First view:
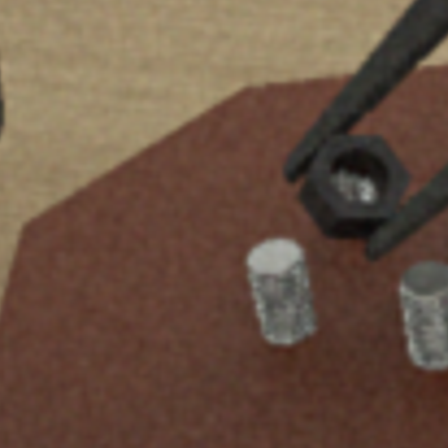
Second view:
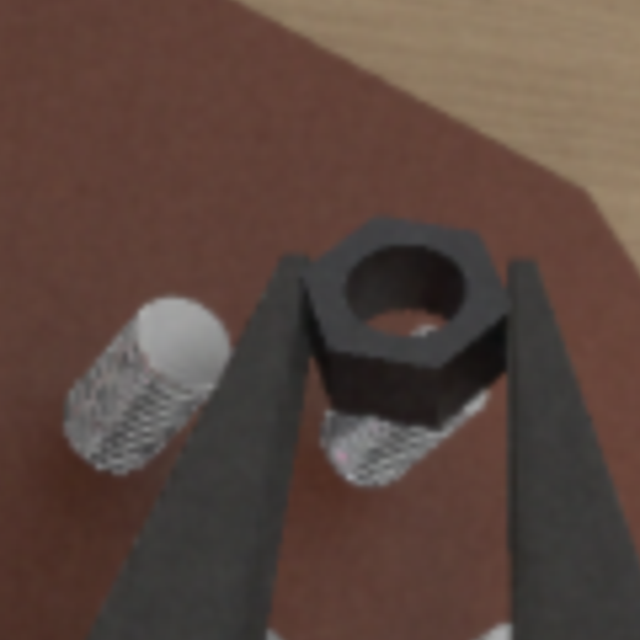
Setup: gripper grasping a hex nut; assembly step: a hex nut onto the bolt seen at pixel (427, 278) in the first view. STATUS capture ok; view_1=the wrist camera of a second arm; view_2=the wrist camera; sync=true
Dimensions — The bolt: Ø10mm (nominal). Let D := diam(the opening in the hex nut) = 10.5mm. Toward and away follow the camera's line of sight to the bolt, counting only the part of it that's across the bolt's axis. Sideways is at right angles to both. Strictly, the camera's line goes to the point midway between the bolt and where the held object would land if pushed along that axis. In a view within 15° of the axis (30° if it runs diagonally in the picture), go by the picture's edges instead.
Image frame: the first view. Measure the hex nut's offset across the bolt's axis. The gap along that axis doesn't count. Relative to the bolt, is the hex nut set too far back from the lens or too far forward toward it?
Too far back from the lens, 12 mm.
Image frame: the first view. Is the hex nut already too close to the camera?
No
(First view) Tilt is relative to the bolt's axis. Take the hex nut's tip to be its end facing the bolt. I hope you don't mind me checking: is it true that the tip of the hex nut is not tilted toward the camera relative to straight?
Yes
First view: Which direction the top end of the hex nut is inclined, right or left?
It is inclined to the right.
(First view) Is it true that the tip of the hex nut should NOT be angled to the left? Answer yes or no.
yes
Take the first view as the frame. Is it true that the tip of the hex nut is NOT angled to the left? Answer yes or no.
no
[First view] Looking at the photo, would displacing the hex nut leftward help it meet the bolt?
No
